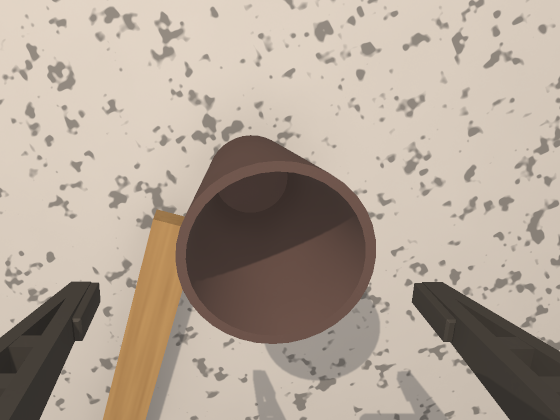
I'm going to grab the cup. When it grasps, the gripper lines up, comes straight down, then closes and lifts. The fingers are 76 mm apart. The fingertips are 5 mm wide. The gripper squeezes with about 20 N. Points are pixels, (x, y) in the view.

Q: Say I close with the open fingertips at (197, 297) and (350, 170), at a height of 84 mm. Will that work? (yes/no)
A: yes
